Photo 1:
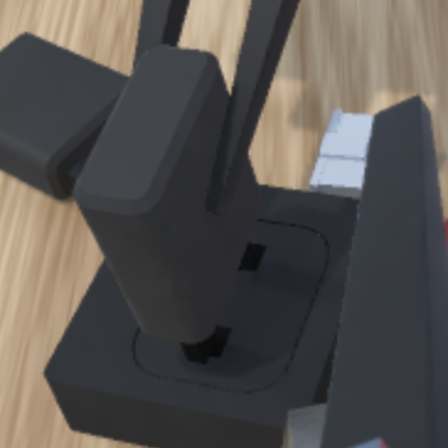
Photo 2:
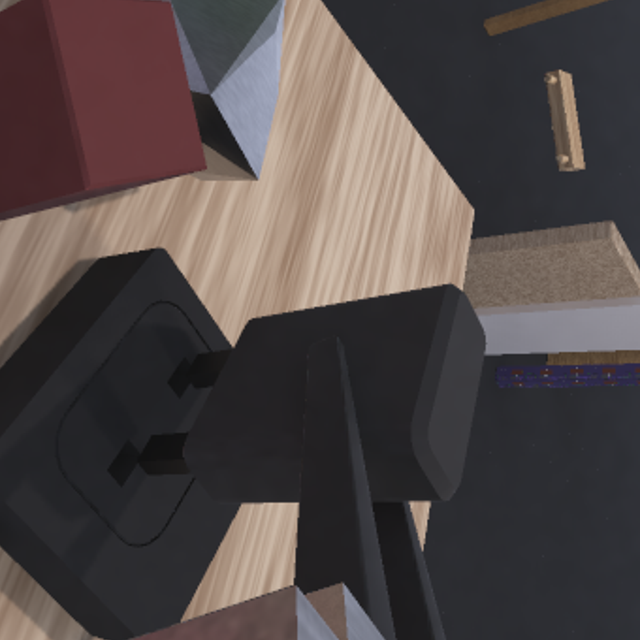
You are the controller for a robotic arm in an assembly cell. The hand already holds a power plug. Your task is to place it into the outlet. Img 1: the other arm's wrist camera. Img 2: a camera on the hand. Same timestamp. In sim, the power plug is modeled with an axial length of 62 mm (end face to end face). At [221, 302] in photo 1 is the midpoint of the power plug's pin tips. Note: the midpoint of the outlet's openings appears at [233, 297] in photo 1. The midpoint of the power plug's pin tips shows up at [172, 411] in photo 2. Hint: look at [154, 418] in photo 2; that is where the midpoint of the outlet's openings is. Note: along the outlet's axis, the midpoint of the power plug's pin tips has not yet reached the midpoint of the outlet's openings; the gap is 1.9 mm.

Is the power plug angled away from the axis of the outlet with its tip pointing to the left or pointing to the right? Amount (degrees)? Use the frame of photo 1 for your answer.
Right, 3°
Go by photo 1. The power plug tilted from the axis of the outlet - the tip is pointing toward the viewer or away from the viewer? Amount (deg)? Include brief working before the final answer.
Tip at [221, 302]
50 mm back along its center line: [162, 159]
If it were straight, that would be at [171, 136]
The difference has a component of 17.7 px toward the viewer
At about 3.83 px/mm, that's 17.7 / 3.83 = 4.6 mm
Its back end leans asin(4.6 / 50) = 5° that way, so its tip points away from the viewer
Final answer: Away, 5°
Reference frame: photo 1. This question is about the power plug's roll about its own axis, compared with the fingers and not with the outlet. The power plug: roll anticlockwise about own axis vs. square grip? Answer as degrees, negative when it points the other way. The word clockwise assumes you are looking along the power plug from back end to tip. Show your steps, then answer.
Across its tip, its midline runs from [212, 301] to [230, 304]
Square in the fingers, that would run from [212, 301] to [230, 304]
So it's rolled about 0°
Final answer: 0
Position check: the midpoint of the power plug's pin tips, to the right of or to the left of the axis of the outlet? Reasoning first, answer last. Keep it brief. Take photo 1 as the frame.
Tip at [221, 302], outlet at [233, 297]
Gap along the axis ≈ 1.9 mm
Pushed straight in, it lands at [222, 308]
Its miss has a component of 13.5 px to the left
Scale that way ≈ 4.81 px/mm
Offset = 13.5 / 4.81 = 2.8 mm
Final answer: Left
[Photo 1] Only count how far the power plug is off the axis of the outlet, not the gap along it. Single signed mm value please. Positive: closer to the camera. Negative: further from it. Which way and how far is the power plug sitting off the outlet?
1.8
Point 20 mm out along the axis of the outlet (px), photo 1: [216, 236]
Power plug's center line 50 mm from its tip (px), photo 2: [394, 389]
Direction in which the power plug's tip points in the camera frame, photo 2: [-0.81, 0.21, 0.55]
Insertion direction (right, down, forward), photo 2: [-0.77, 0.14, 0.62]
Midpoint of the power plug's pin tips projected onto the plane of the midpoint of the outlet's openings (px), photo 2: [166, 411]
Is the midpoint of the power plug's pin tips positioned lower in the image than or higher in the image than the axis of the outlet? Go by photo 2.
Higher
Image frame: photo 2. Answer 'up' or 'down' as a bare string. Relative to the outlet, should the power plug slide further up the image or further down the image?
down
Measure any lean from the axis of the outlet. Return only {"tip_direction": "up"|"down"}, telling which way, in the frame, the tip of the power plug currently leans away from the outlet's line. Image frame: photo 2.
{"tip_direction": "down"}
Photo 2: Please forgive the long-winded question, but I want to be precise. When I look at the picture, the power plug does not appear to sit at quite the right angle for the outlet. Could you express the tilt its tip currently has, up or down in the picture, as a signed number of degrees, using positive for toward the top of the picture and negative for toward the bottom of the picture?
-5°
